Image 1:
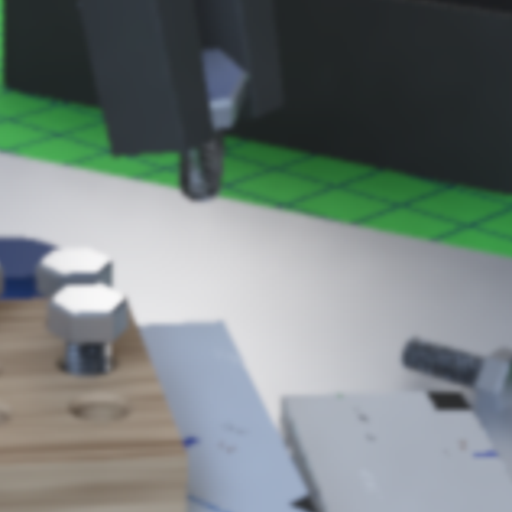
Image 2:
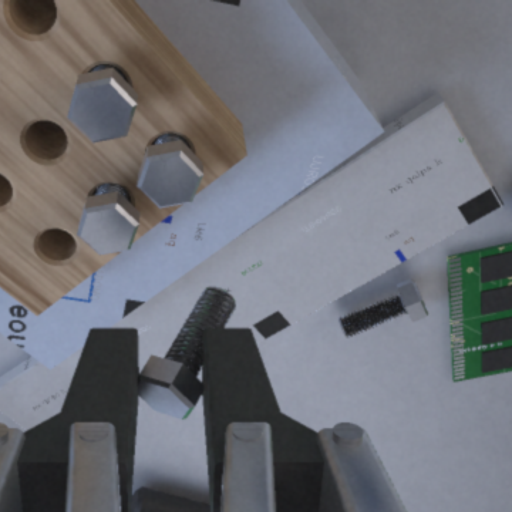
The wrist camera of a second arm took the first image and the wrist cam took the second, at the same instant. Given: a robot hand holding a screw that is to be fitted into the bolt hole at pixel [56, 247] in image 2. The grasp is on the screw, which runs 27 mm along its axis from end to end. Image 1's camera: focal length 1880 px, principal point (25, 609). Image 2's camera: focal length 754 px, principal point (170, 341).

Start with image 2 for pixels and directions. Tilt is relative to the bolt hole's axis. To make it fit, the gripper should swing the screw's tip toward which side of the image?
Left

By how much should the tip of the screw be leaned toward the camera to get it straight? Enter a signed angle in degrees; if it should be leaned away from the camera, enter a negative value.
-20°

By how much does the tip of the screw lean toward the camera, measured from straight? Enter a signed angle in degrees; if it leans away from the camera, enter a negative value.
20°

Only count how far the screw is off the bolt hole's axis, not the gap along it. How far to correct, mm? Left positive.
37.9 mm

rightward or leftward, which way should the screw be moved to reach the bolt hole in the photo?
leftward

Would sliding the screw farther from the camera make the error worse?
No

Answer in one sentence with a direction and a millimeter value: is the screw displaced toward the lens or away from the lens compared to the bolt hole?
It is displaced 8.2 mm toward the lens.

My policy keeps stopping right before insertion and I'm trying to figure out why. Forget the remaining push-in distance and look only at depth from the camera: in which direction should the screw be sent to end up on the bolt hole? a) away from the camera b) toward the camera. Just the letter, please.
a
